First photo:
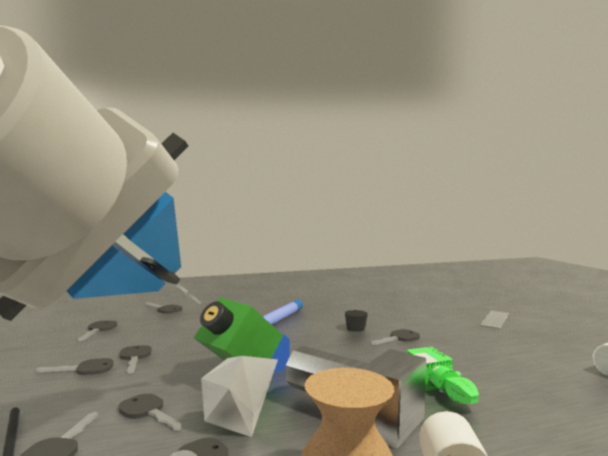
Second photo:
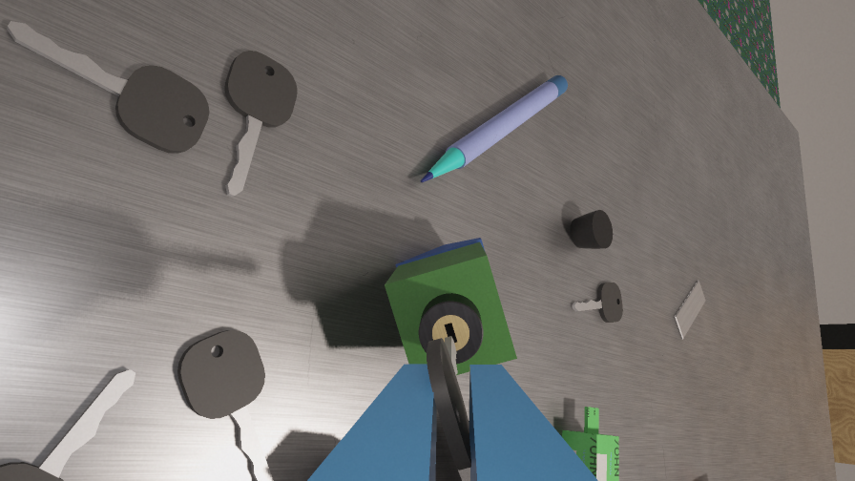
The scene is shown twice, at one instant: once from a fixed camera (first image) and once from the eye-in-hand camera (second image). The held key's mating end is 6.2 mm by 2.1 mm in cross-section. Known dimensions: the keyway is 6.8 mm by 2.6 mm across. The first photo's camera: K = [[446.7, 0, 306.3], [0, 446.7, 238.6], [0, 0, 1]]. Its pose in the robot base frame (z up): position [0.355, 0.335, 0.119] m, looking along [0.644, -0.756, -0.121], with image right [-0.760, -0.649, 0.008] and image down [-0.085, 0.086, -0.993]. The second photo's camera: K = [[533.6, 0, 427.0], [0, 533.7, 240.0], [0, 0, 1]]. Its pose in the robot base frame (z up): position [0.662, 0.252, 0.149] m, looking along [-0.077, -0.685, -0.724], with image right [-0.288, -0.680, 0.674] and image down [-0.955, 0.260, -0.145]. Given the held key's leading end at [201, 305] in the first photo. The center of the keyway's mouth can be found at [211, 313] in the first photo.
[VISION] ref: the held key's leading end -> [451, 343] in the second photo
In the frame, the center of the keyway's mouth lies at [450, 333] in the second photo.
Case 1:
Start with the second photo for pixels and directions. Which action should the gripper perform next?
It's lined up and straight, so guide it straight in.
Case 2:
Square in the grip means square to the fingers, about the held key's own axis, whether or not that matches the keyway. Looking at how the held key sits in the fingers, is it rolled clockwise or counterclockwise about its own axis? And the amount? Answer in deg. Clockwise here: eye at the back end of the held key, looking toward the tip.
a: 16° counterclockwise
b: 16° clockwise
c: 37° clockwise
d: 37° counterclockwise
a
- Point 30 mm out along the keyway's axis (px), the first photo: [184, 291]
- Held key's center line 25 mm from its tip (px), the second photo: [450, 371]
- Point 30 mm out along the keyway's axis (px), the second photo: [450, 362]
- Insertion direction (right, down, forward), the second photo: [0.05, -0.09, 0.99]
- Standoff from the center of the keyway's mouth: 12 mm
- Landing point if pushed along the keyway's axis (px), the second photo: [451, 333]
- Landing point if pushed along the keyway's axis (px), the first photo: [211, 313]
